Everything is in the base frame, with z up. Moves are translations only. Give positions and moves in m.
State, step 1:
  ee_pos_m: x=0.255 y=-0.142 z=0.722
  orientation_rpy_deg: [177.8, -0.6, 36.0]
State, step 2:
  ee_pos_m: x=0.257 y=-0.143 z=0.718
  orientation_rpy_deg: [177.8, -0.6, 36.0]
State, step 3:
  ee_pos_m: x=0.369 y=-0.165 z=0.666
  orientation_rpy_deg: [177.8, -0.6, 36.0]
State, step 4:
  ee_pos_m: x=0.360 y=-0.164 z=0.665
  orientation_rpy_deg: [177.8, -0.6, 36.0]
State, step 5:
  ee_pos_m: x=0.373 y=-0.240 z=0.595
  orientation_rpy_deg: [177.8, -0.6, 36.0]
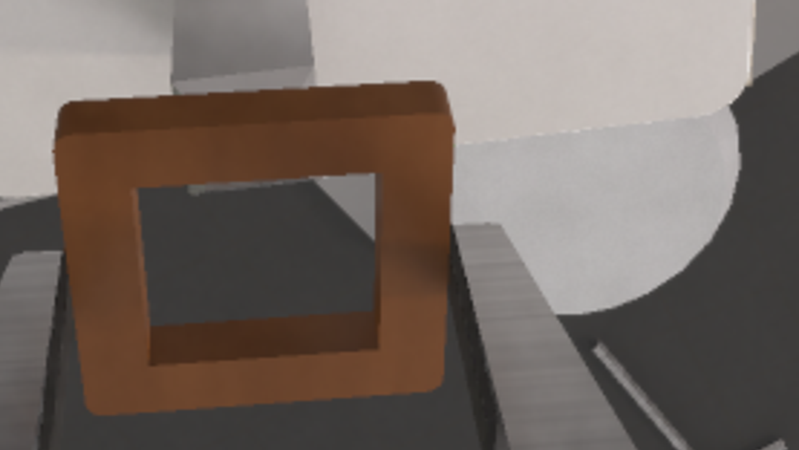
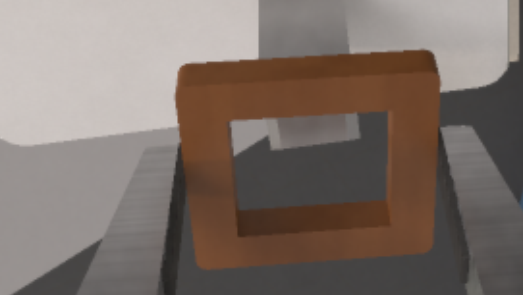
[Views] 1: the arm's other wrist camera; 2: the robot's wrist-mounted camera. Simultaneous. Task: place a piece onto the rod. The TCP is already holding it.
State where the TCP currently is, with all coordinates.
x=0.373 y=-0.240 z=0.595
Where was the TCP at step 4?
x=0.360 y=-0.164 z=0.665
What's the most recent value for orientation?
[177.8, -0.6, 36.0]
